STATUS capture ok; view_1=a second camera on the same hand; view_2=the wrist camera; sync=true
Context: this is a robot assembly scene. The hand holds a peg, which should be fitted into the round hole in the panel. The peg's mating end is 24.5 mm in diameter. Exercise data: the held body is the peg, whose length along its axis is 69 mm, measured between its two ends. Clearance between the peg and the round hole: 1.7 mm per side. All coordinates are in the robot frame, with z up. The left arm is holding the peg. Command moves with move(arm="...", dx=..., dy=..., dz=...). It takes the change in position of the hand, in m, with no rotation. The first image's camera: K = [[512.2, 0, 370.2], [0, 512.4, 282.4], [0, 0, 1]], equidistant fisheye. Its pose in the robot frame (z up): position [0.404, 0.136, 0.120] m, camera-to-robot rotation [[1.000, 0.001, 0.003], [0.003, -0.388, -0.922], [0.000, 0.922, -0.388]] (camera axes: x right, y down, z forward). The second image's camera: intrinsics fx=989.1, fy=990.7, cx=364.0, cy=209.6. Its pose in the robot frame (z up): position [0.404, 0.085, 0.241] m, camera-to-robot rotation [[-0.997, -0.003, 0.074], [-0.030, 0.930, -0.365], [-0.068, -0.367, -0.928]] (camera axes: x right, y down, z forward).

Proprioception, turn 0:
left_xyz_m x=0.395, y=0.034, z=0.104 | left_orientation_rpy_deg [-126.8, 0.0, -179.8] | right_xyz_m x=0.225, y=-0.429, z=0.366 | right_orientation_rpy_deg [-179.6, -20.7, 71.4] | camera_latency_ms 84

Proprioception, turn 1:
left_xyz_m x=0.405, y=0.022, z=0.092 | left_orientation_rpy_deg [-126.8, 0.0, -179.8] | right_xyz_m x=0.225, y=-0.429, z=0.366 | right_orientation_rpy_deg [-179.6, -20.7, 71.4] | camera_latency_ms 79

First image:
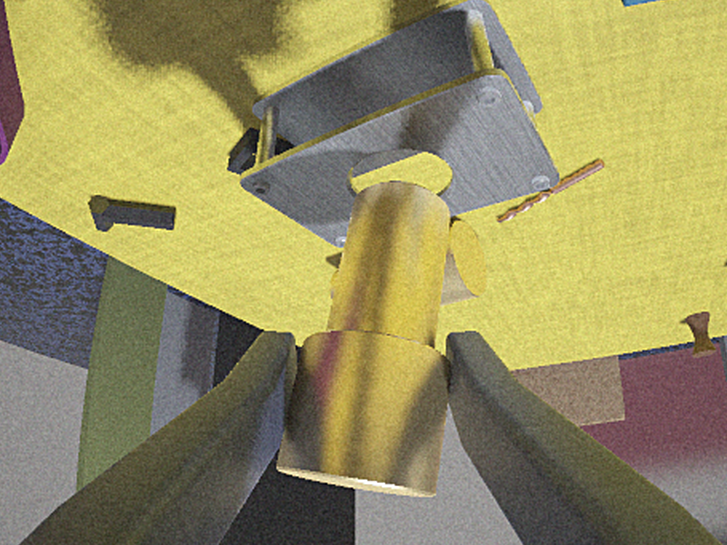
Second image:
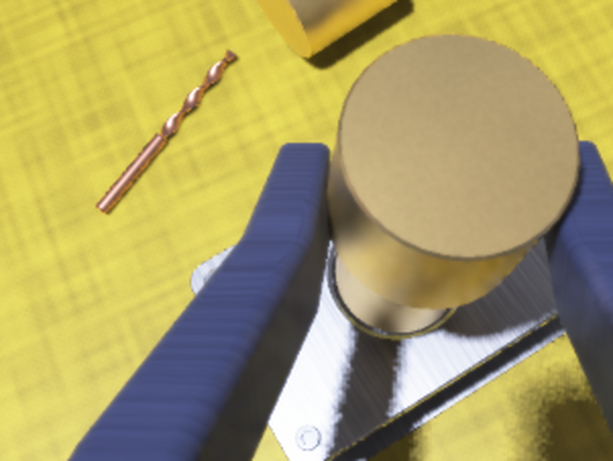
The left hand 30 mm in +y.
move(arm="left", dx=0.000, dy=0.030, dz=0.000)

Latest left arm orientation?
[-126.8, 0.0, -179.8]

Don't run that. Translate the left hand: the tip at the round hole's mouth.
move(arm="left", dx=0.000, dy=-0.004, dz=-0.010)
